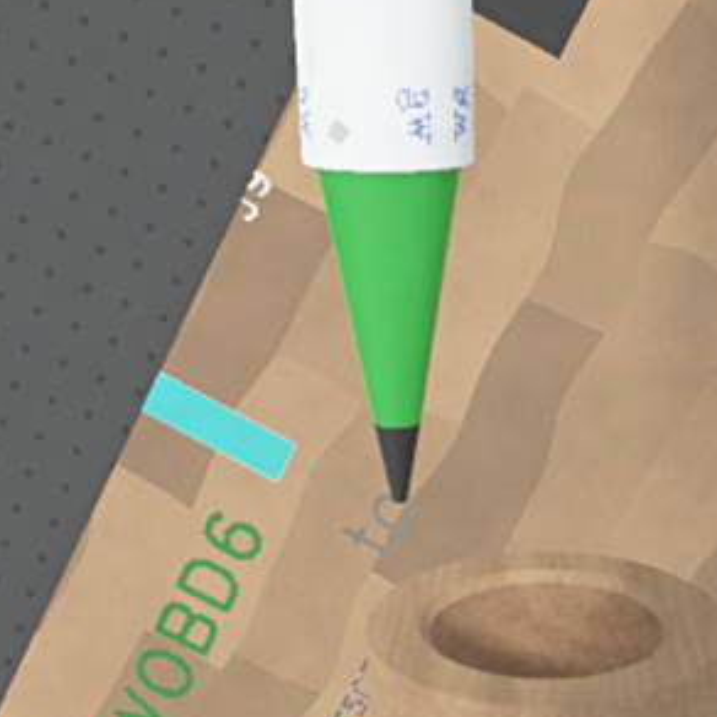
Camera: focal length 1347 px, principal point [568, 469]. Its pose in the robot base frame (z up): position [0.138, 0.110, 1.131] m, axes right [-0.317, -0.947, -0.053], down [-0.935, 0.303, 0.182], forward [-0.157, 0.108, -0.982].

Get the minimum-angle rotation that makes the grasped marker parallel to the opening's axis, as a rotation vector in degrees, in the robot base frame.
[0, 0, 0]
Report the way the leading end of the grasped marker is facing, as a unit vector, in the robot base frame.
[-0.93, 0.33, -0.14]
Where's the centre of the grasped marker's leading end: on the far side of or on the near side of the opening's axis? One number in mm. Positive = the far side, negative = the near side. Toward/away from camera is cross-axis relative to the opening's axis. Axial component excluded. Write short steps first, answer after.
Leading end at [400, 500], opening at [546, 619]
Gap along the axis ≈ 9.8 mm
Pushed straight in, it lands at [402, 587]
Its miss has a component of 35.2 px to the far side
Scale that way ≈ 4.03 px/mm
Offset = 35.2 / 4.03 = 8.7 mm
Answer: 8.7
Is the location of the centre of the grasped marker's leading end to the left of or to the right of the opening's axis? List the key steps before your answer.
Leading end at [400, 500], opening at [546, 619]
Gap along the axis ≈ 9.8 mm
Pushed straight in, it lands at [402, 587]
Its miss has a component of 143.2 px left
Scale that way ≈ 9.74 px/mm
Offset = 143.2 / 9.74 = 14.7 mm
Answer: Left
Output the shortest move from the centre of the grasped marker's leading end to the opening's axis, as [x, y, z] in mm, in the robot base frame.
[-6.2, -14.5, 6.7]
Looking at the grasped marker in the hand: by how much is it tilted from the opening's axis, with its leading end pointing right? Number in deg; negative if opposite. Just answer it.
0
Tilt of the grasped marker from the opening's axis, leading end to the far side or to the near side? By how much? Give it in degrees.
0°
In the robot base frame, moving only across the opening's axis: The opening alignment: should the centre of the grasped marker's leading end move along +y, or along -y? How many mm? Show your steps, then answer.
Move right ≈ 14.7 mm, along [-0.31, -0.94, -0.13]
Move to the far side ≈ -8.7 mm, along [0.18, 0.07, -0.98]
y: 14.7 × -0.94 + -8.7 × 0.07 = -14.4 mm
Answer: -y, 14.4 mm
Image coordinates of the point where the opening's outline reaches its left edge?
[429, 621]
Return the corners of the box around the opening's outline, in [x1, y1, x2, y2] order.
[429, 573, 663, 673]
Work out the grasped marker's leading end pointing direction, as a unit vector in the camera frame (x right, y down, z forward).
[-0.01, 0.95, 0.32]
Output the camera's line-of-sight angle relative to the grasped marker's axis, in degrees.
70°
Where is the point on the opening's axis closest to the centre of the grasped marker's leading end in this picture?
[547, 528]
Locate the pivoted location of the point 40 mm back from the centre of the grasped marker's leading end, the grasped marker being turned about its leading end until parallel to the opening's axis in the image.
[387, 99]
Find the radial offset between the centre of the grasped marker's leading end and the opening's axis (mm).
17.1 mm
